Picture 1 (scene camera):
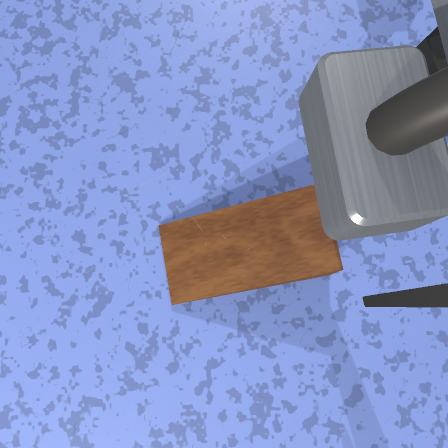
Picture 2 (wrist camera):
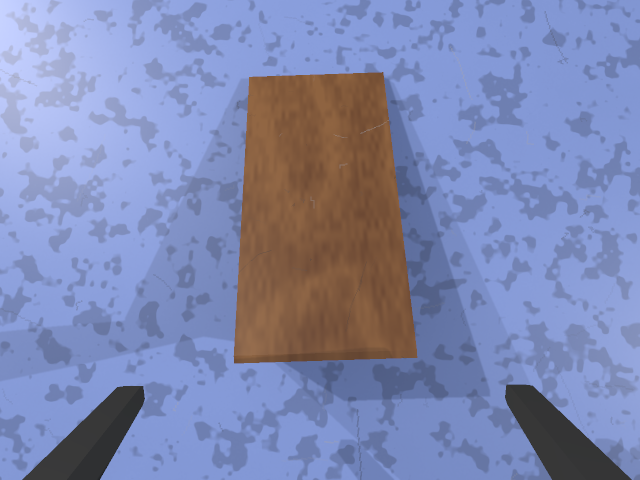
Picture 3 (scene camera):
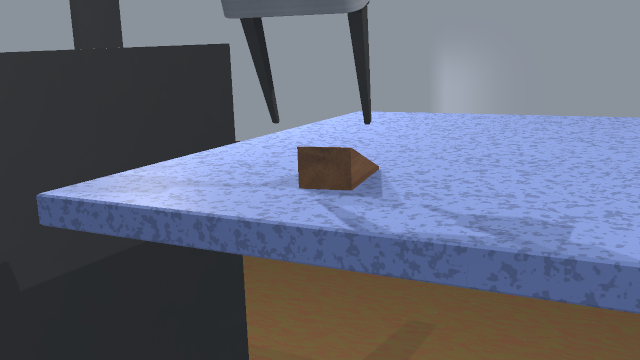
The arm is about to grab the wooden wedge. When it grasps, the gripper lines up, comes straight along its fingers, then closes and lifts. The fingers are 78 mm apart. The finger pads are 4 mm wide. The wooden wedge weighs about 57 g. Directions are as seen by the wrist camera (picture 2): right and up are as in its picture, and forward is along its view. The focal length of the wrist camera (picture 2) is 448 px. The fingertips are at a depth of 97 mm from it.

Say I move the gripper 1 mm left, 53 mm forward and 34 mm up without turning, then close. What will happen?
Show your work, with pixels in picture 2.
Open fingertips: [201, 237] and [435, 236]
Their height above the table: 9 mm
Way in: clear.
The fingers overlap it by 21 mm from their tips.
Width at the pads: 48 mm
Once gripped, the pads press on it head-on.
Weight: about 57 g
Center of mass: [321, 240]
The pads can hold that.
Answer: It's held firmly, and lifts cleanly.

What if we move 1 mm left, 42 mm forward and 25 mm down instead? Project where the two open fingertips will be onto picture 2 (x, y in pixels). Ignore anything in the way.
[193, 426] and [445, 426]
